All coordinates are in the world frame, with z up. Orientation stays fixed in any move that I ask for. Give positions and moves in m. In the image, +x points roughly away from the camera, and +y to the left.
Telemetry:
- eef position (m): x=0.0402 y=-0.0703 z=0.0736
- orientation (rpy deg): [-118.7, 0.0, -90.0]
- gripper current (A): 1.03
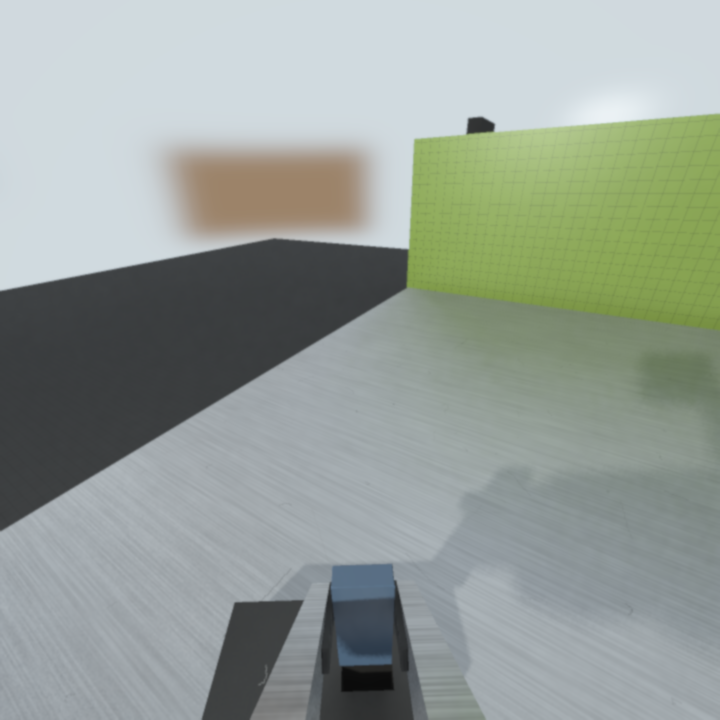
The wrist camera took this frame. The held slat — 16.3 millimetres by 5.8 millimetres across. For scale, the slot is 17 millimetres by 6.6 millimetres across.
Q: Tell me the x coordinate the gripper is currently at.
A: 0.0402 m
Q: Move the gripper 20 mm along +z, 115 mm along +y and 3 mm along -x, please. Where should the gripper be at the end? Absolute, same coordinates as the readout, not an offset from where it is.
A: x=0.0372 y=0.0447 z=0.0936
